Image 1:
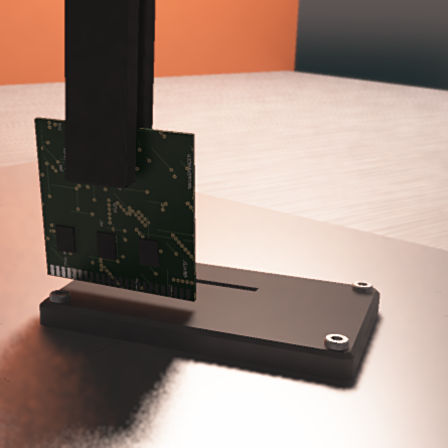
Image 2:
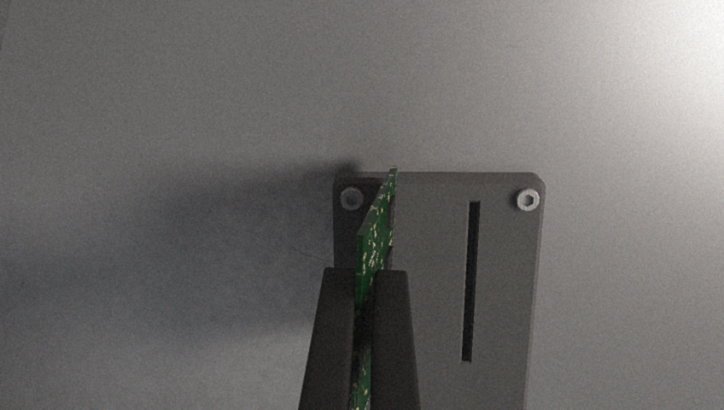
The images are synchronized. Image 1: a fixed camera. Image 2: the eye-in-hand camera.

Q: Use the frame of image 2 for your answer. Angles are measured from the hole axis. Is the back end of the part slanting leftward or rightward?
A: It slants leftward.
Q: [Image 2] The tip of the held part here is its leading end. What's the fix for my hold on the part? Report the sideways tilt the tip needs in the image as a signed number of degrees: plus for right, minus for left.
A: -9°
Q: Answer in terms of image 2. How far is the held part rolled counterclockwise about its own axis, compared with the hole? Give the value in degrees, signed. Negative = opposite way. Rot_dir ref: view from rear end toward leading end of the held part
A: -2
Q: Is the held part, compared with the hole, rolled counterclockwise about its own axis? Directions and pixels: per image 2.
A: no
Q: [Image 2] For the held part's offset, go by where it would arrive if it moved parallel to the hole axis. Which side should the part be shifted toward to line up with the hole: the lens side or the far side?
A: the far side
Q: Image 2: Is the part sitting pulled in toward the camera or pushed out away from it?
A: Pulled in toward the camera, 16 mm.
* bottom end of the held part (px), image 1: [119, 287]
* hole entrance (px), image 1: [180, 278]
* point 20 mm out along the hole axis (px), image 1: [182, 219]
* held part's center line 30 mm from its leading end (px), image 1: [114, 196]
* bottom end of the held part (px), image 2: [390, 251]
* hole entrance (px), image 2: [469, 285]
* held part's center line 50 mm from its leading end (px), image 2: [357, 342]
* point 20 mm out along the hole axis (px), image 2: [479, 319]
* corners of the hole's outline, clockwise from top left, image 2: [469, 202], [478, 202], [469, 362], [461, 362]
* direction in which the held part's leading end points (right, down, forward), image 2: [0.18, -0.32, 0.93]
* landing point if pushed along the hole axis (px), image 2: [390, 247]
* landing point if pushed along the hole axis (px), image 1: [119, 295]
